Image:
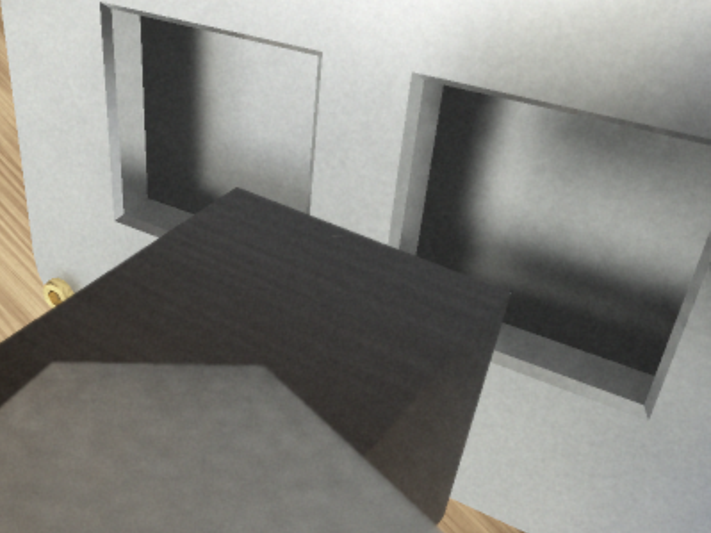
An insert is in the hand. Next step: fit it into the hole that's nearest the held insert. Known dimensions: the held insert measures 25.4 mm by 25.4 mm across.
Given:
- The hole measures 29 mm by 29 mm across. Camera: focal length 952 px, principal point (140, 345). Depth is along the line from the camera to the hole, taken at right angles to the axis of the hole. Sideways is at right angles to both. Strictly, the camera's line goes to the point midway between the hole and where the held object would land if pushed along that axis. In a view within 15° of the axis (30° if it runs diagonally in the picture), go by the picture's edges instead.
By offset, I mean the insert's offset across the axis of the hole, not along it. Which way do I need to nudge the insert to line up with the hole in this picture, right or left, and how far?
Right, 6.7 mm

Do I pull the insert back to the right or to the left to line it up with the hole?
right

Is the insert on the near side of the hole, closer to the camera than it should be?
No

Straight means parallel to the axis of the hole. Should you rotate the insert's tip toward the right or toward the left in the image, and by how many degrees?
Toward the left, 2°

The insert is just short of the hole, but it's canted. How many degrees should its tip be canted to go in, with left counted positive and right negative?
+2°

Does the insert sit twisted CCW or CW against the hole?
It sits twisted 2° CW.

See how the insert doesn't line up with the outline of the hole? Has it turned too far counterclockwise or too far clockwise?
clockwise
